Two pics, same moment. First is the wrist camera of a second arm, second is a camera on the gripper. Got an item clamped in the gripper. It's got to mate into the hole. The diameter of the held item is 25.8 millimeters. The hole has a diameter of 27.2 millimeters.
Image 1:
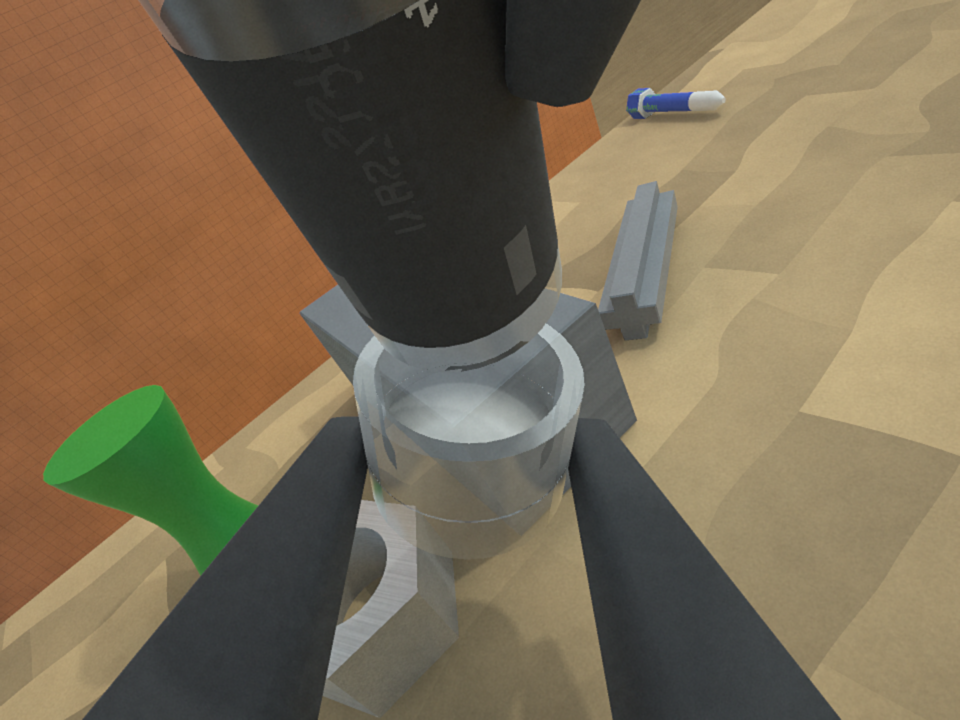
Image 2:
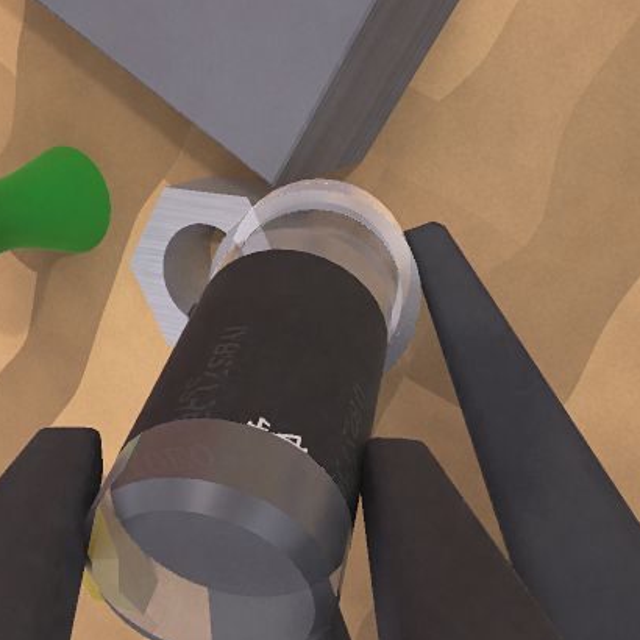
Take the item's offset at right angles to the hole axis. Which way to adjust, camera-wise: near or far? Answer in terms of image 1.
Near.
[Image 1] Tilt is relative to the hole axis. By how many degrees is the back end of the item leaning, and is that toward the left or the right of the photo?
14.1°, toward the left.
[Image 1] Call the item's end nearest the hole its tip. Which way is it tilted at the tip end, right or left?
right
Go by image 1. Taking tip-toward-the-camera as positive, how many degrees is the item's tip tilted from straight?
-17.1 degrees
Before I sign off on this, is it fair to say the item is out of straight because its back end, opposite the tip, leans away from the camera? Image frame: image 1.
No
